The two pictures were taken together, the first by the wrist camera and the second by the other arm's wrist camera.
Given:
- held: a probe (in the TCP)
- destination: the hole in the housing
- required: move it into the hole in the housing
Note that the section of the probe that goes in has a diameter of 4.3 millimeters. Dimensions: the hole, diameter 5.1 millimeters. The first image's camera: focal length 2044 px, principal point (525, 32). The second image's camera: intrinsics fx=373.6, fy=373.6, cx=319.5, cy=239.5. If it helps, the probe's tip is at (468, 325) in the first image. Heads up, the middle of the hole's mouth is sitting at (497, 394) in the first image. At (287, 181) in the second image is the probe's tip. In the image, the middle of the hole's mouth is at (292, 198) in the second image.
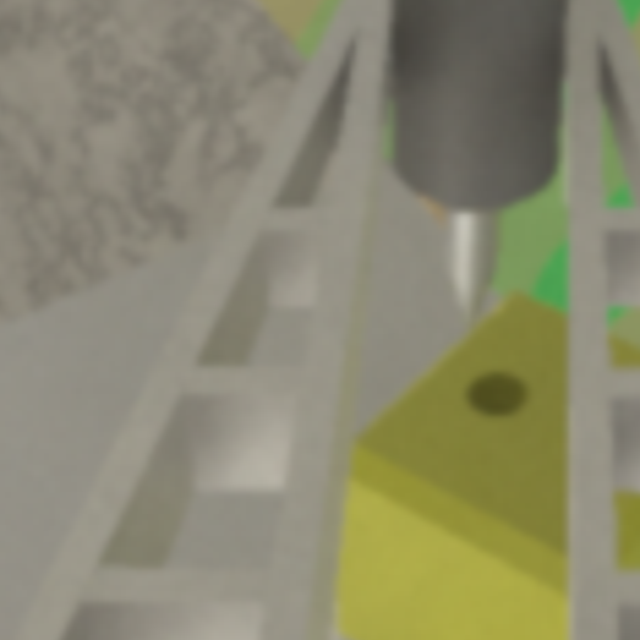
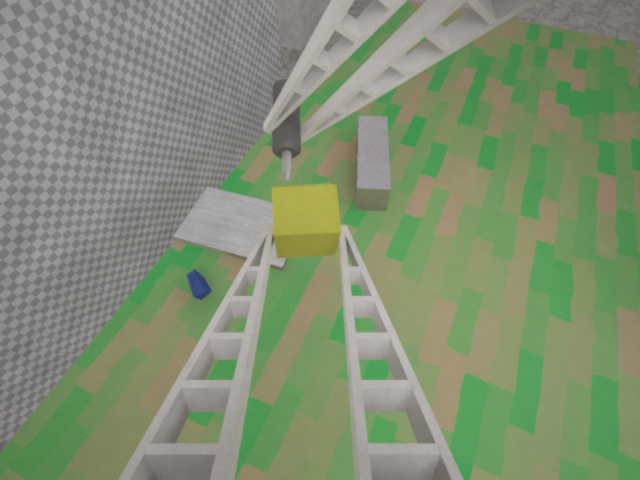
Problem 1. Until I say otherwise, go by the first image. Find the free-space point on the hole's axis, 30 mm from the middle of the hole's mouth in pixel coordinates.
(491, 92)
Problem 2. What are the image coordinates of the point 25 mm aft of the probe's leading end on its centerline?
(478, 61)
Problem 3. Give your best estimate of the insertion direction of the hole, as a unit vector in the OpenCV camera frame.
[0.01, 0.84, 0.55]
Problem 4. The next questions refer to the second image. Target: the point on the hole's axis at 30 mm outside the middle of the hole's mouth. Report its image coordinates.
(289, 138)
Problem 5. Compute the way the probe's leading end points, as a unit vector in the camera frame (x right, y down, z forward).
[0.05, 0.91, -0.41]
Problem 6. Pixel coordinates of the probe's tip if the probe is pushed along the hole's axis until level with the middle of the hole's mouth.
(287, 197)
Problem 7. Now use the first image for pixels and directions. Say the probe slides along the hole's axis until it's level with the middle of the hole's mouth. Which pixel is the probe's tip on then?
(470, 393)
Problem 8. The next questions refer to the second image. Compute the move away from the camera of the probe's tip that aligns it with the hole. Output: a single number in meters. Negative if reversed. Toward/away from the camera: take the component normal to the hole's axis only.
0.0012
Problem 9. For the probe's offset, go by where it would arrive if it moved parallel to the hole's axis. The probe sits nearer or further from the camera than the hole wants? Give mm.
Nearer, 1.2 mm.
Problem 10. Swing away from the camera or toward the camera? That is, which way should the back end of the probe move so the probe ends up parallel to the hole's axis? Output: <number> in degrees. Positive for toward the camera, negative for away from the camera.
3
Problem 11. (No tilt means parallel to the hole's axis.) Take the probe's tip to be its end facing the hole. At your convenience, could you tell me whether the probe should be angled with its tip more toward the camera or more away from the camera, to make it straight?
Away
